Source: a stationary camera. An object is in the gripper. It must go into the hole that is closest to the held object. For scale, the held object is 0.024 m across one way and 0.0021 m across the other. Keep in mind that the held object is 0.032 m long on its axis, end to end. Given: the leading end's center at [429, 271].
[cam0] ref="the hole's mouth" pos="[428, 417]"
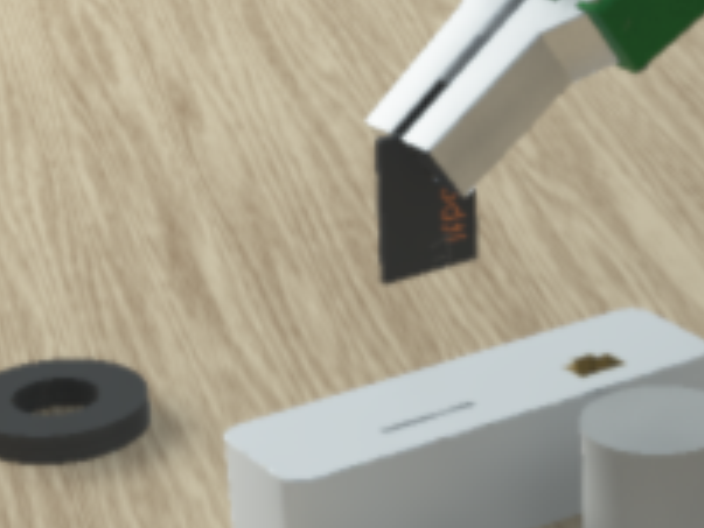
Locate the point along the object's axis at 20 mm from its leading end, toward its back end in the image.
[426, 181]

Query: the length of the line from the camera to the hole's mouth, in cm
66.9 cm

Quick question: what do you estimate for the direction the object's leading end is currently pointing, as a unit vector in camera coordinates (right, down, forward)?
[0.02, 0.85, 0.52]

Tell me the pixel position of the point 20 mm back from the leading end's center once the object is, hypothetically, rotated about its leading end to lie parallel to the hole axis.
[425, 182]

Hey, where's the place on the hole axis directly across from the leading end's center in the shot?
[420, 255]

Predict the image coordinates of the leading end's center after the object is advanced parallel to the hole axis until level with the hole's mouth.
[436, 434]

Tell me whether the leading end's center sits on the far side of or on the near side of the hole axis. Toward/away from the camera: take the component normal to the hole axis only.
Near side

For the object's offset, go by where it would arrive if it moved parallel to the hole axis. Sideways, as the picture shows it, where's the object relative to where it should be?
Too far right

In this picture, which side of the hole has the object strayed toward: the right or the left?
It has strayed toward the right.
